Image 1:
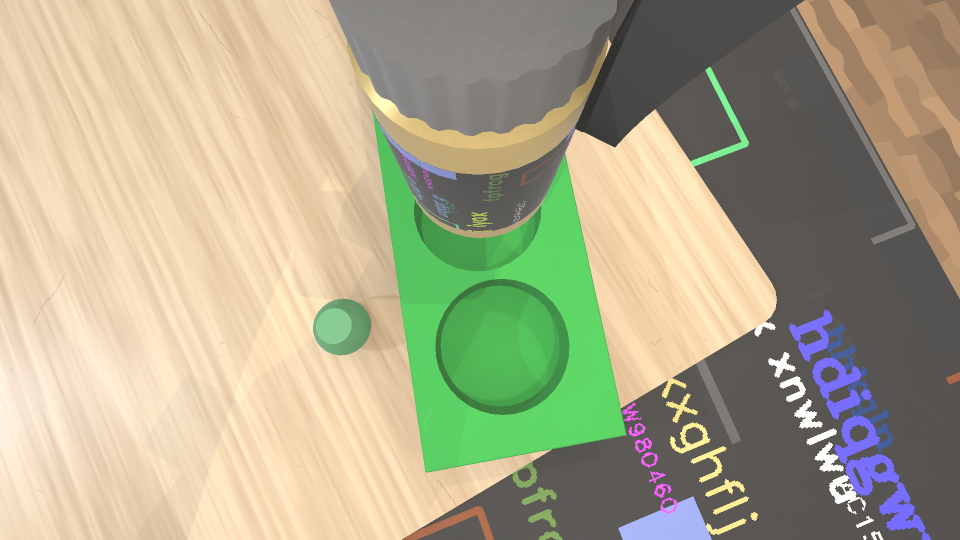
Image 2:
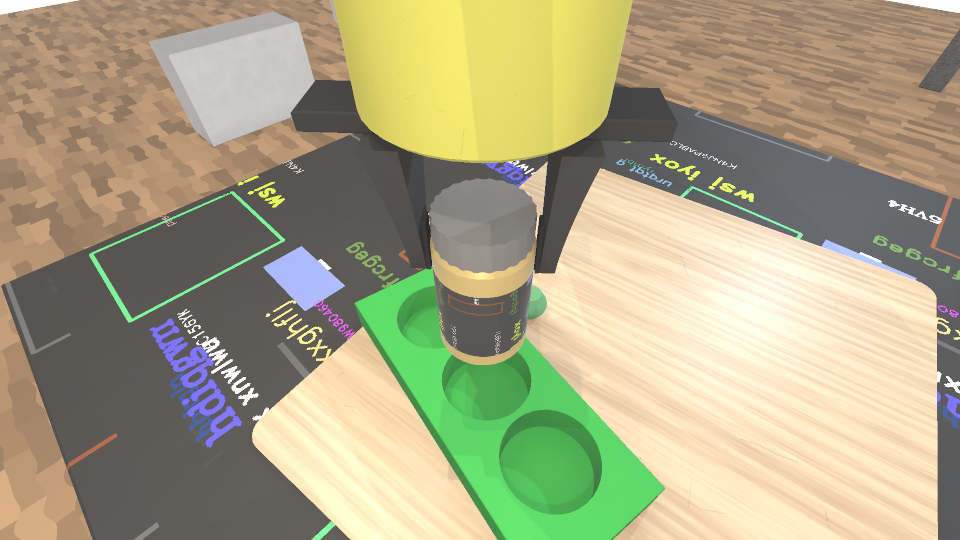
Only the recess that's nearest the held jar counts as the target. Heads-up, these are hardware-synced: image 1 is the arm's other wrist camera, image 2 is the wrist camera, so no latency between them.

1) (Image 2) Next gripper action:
It's lined up and straight, so push it straight in.
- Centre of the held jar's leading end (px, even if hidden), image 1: (479, 170)
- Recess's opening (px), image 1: (477, 208)
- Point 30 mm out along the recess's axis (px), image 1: (476, 177)
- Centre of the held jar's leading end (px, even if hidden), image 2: (483, 330)
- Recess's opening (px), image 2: (486, 377)
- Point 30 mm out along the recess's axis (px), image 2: (486, 344)
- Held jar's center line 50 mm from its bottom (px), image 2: (483, 250)
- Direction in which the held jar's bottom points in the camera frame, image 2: [0.00, 0.69, 0.72]
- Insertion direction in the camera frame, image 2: [0.00, 0.69, 0.72]
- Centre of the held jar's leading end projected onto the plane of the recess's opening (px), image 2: (483, 375)
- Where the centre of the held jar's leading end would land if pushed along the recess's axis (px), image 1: (480, 212)
